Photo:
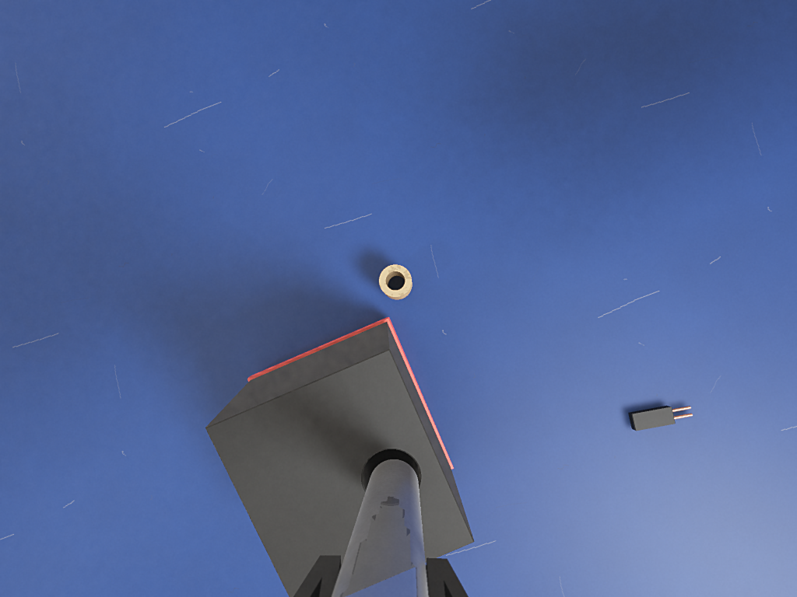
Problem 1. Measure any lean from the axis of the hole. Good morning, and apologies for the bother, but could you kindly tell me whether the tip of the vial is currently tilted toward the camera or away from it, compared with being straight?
Away
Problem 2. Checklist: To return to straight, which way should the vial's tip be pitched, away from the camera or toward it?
The tip should be pitched 13.6° toward the camera.
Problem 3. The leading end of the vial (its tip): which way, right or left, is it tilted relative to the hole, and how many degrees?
Right, 2.5°
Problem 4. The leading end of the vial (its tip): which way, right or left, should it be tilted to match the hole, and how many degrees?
Left, 2.5°
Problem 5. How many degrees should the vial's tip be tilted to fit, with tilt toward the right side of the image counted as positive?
-2.5°
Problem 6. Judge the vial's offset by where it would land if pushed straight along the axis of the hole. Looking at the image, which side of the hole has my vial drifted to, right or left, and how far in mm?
Right, 0.8 mm
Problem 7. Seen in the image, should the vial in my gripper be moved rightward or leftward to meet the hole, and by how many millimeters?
Leftward, 0.8 mm
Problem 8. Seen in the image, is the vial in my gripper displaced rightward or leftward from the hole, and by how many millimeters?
Rightward, 0.8 mm
